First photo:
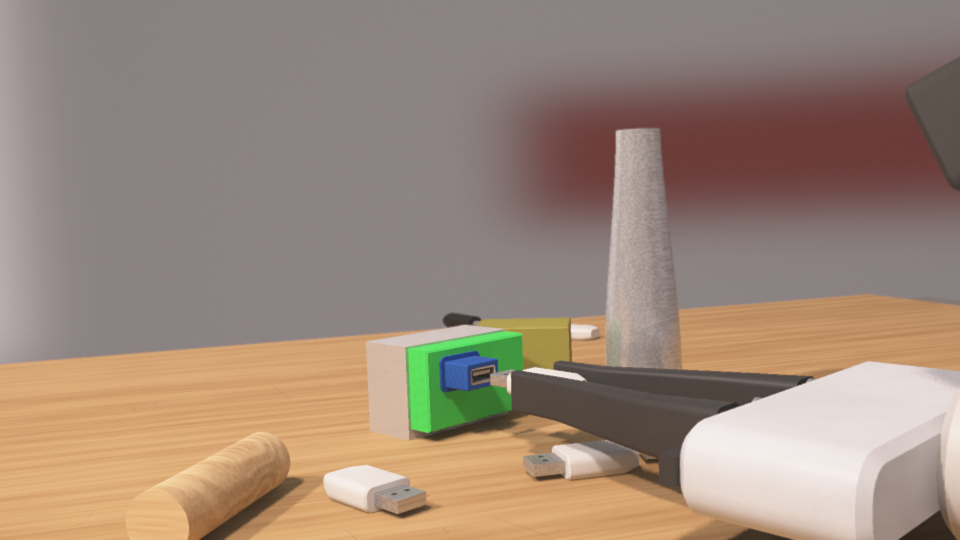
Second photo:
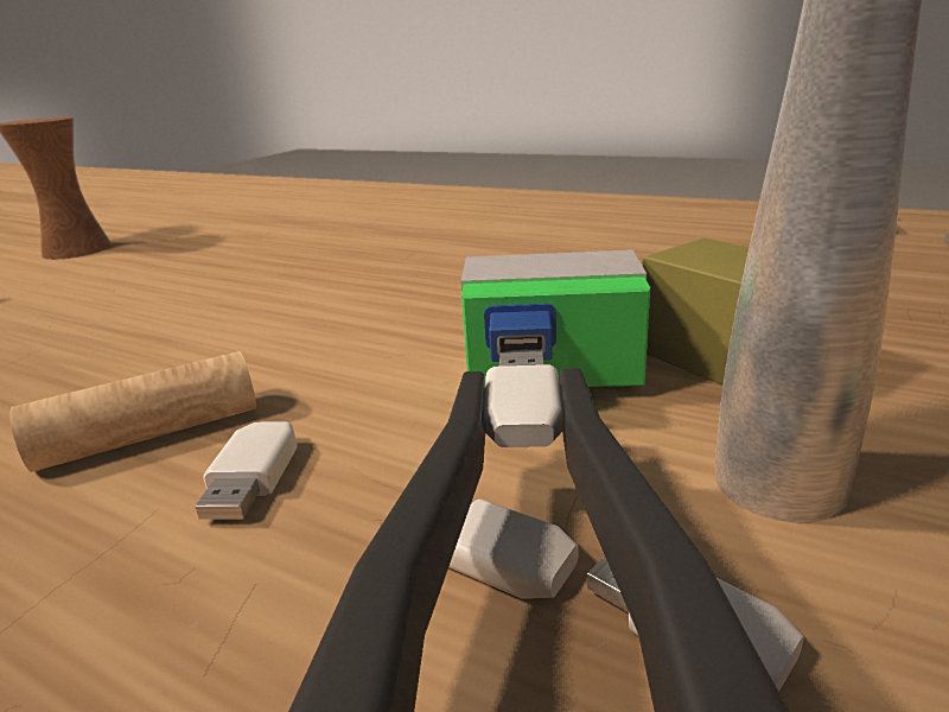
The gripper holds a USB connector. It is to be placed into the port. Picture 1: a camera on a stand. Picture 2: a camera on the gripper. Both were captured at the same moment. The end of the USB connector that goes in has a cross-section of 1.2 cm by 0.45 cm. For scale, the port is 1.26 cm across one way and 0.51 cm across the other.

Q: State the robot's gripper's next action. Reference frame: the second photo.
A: It's lined up and straight, so push it straight in.
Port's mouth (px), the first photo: (483, 374)
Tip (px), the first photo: (500, 377)
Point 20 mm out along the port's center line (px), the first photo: (519, 380)
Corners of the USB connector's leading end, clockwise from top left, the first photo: (489, 374), (510, 369), (511, 380), (490, 385)
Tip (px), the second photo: (521, 359)
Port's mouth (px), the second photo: (521, 345)
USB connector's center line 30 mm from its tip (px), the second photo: (523, 414)
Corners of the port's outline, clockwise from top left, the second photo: (499, 337), (542, 336), (542, 352), (500, 353)
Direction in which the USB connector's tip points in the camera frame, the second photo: [0.05, -0.44, 0.90]
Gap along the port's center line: 9.9 mm
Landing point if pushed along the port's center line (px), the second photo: (521, 344)
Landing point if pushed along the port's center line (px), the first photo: (483, 374)

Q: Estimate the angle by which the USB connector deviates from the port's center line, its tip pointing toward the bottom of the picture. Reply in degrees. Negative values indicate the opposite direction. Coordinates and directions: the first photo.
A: 0
